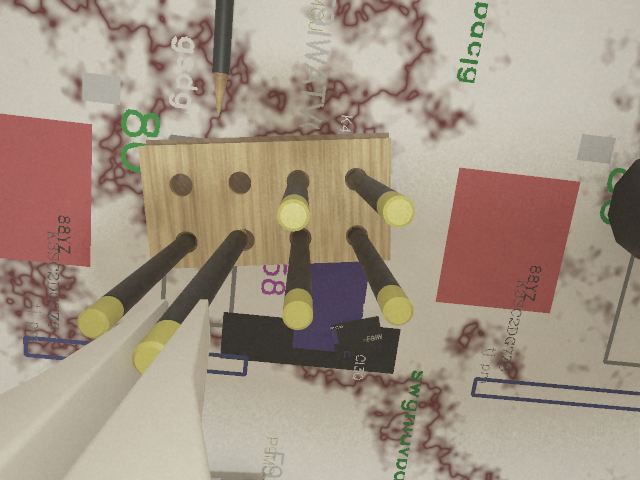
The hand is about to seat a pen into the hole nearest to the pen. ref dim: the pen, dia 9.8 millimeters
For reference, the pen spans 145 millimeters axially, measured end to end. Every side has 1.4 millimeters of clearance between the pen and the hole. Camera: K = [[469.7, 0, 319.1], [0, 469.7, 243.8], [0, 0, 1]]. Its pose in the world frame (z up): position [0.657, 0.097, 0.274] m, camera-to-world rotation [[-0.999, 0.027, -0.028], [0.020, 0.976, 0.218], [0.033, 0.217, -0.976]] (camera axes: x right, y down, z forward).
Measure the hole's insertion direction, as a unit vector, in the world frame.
[0.00, 0.00, -1.00]
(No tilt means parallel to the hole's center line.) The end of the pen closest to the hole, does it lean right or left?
It leans right.
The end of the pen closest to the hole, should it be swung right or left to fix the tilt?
It should be swung left.
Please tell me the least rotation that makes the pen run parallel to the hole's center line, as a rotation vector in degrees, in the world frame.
[2, -2, 0]
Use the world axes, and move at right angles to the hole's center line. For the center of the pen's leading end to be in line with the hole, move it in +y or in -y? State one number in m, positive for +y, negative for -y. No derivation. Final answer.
0.0083
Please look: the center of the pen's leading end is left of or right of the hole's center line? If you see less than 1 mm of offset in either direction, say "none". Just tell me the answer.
Right
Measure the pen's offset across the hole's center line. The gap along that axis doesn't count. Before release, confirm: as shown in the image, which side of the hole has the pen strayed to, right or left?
Right
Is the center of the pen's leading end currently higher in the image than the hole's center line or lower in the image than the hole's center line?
Higher
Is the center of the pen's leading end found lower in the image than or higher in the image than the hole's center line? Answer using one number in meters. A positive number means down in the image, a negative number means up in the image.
-0.0083
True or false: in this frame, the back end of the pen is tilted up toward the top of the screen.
False
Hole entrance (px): (243, 240)
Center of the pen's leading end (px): (245, 229)
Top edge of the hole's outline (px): (243, 229)
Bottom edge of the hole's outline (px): (243, 250)
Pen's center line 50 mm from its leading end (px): (227, 254)
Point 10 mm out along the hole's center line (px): (241, 244)
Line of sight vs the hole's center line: 14.0°
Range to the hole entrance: 26.8 cm
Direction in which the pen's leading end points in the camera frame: [0.00, -0.25, 0.97]
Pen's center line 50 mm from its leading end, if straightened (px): (230, 251)
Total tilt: 2.6°
